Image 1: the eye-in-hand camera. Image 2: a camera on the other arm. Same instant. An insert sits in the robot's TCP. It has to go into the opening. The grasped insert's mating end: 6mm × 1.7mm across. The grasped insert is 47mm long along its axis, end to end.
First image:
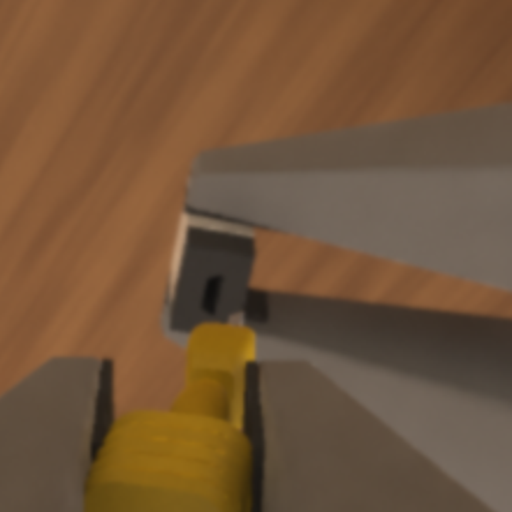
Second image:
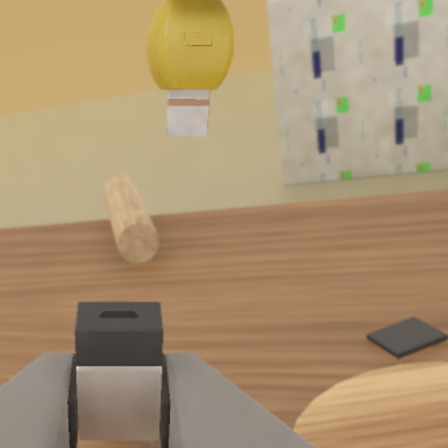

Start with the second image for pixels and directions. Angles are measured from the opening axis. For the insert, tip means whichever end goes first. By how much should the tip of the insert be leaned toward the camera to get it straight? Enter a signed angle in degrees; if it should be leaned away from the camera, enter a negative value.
-11.5°
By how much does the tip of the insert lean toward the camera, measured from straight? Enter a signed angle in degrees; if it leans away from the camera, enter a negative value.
11.5°
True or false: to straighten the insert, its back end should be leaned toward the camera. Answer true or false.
true
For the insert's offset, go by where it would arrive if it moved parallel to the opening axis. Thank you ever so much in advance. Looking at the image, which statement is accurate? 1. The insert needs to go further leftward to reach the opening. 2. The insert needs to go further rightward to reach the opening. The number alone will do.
1
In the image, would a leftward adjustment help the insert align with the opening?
Yes
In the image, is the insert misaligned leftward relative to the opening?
No
